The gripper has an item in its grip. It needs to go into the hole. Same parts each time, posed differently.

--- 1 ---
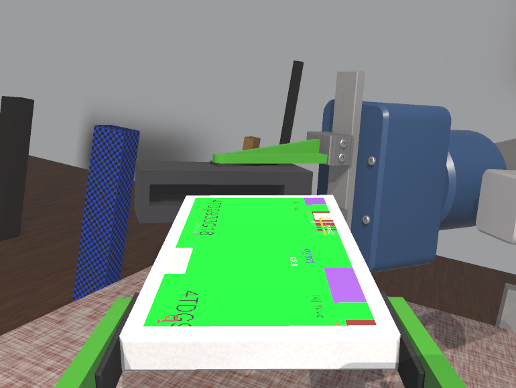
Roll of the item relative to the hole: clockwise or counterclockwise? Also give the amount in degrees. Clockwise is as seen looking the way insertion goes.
Counterclockwise, 5°
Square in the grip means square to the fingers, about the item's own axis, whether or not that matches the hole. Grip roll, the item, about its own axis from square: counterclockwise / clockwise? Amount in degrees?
0°
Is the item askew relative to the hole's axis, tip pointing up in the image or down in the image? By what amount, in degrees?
Up, 4°
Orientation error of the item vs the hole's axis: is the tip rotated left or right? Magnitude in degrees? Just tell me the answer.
Right, 18°
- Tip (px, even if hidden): (259, 204)
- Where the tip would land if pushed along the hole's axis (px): (246, 194)

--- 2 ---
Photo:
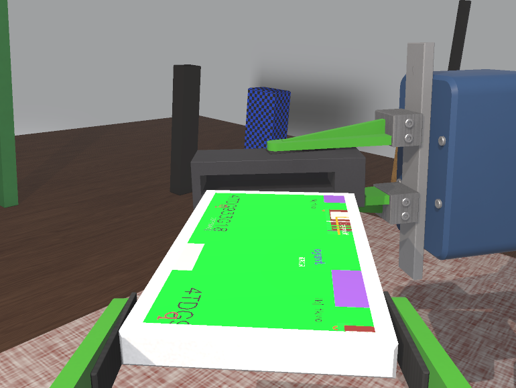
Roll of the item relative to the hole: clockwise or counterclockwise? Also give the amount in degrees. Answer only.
Clockwise, 1°
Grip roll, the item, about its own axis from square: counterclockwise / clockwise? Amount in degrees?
0°
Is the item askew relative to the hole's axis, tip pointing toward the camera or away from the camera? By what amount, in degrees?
Toward, 1°
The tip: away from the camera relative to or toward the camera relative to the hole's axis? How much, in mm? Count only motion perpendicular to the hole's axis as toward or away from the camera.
Away, 2 mm
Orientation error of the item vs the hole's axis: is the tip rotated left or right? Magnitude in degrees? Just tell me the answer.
Right, 5°
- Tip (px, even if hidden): (279, 200)
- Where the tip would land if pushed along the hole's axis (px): (277, 186)

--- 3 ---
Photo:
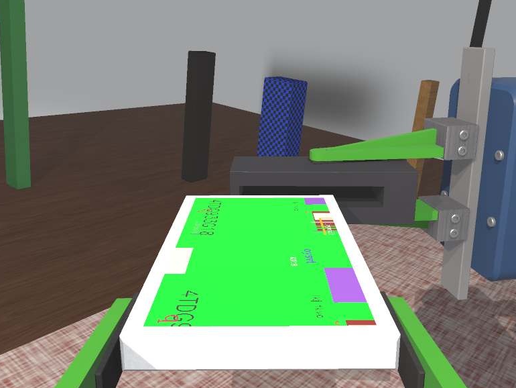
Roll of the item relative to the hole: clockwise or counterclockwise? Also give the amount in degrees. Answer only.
0°
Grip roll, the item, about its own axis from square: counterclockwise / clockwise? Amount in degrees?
0°
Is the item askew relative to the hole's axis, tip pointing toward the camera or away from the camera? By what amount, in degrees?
Away, 1°
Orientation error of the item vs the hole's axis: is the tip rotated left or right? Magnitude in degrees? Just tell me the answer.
Left, 2°
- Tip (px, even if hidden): (259, 204)
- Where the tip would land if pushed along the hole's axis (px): (260, 199)

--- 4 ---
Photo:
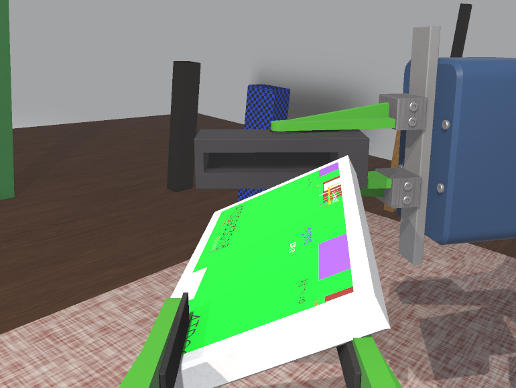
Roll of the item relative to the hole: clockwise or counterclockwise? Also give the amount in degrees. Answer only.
Counterclockwise, 26°
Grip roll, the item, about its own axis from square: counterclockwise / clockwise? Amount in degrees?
Counterclockwise, 26°
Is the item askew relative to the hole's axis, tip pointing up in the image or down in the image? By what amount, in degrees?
Up, 4°
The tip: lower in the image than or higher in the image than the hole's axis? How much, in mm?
Lower, 8 mm
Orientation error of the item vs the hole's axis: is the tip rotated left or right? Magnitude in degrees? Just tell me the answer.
Right, 6°
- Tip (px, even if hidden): (283, 192)
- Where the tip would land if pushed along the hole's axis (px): (281, 177)

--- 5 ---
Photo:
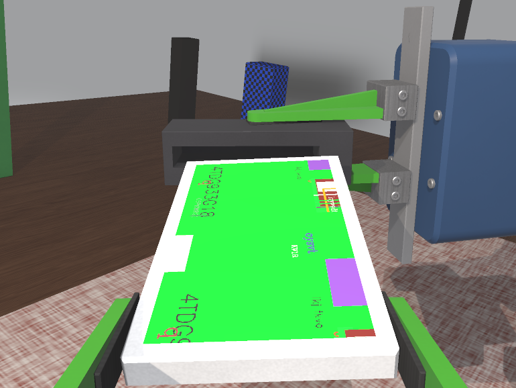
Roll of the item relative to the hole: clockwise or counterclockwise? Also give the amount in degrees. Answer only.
Counterclockwise, 3°
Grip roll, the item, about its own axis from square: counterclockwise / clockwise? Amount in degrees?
Counterclockwise, 3°
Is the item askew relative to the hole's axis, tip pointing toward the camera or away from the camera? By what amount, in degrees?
Toward, 8°
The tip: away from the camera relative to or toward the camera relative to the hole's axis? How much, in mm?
Away, 2 mm
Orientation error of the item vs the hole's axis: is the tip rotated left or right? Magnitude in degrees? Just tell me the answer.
0°
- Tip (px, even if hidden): (262, 167)
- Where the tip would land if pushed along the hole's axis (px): (262, 162)
